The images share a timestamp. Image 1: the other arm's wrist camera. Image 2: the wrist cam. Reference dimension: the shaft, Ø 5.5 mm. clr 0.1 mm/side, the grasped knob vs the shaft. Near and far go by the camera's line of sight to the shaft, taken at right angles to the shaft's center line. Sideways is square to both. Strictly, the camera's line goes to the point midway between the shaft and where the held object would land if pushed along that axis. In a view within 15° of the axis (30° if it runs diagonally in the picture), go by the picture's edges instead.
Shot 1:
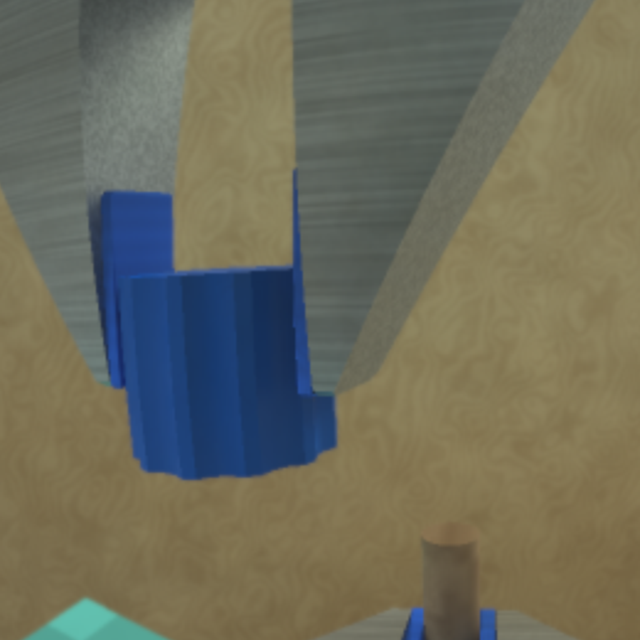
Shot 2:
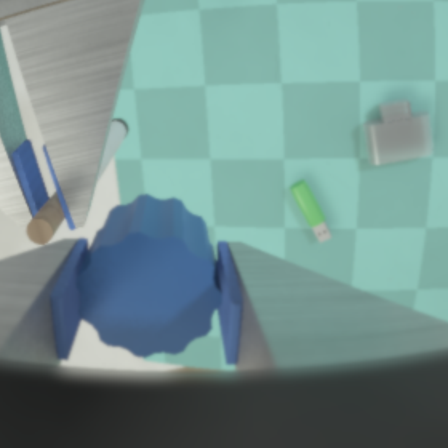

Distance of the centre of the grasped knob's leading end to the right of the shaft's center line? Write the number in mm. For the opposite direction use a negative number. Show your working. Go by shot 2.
Leading end at [153, 250], shaft at [39, 232]
Gap along the axis ≈ 6.6 mm
Pushed straight on, it lands at [155, 236]
Its miss has a component of 108.6 px to the right
Scale that way ≈ 5.21 px/mm
Offset = 108.6 / 5.21 = 20.8 mm
Answer: +20.8
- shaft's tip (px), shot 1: [450, 533]
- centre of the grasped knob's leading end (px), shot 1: [235, 446]
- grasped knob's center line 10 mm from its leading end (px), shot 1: [228, 348]
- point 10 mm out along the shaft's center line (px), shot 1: [449, 428]
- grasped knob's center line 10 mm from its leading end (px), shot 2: [150, 275]
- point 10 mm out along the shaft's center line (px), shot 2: [24, 252]
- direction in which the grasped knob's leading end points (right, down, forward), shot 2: [0.00, -0.18, 0.98]
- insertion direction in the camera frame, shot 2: [0.00, -0.19, 0.98]
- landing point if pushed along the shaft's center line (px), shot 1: [241, 508]
